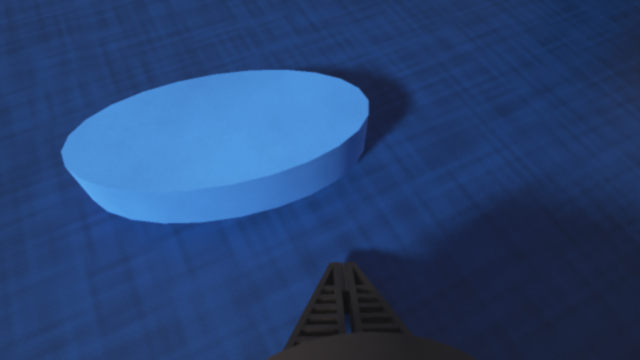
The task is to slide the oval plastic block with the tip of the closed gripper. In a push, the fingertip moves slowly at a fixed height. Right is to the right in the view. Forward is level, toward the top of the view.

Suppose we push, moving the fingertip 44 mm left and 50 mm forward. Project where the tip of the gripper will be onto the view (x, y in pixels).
[240, 166]

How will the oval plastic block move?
It slides along with almost no turn.

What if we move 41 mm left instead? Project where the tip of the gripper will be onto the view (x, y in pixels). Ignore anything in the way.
[235, 273]
